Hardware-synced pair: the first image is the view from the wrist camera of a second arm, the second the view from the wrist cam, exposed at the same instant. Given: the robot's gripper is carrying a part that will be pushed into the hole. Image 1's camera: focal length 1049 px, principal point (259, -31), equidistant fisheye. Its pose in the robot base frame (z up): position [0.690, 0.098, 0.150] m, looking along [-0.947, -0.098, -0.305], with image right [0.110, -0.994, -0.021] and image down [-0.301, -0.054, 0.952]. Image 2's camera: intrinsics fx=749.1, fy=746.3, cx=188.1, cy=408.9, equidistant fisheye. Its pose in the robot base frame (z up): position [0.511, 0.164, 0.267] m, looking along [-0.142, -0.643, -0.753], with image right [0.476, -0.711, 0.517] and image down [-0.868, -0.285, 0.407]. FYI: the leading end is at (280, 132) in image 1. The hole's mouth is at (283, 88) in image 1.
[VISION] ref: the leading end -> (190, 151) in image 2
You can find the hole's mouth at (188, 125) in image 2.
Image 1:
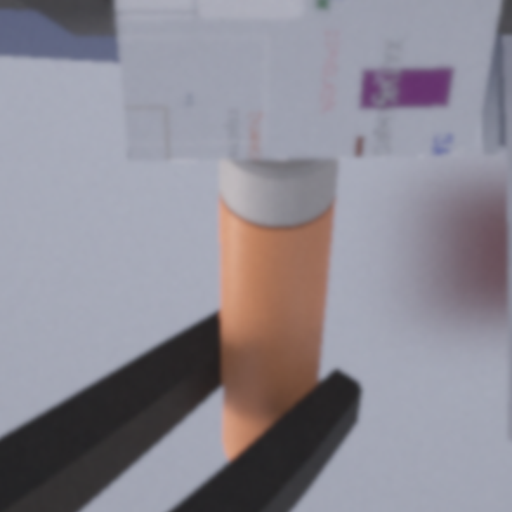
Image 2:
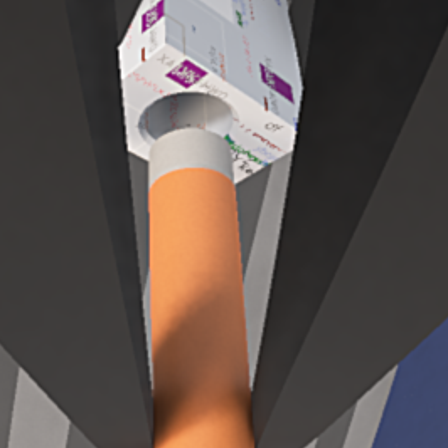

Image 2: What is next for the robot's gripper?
It's lined up and straight, so push it straight in.
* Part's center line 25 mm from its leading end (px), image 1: (275, 248)
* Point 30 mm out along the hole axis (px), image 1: (278, 233)
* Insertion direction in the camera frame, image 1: [0.01, -0.85, -0.53]
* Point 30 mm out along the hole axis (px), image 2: (194, 235)
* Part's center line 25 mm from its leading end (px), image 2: (194, 247)
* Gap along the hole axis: 8.1 mm
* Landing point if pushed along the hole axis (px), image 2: (188, 124)
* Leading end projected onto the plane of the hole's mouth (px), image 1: (281, 90)
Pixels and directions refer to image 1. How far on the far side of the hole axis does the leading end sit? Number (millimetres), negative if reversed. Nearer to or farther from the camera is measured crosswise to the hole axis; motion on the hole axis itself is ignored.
-0.4
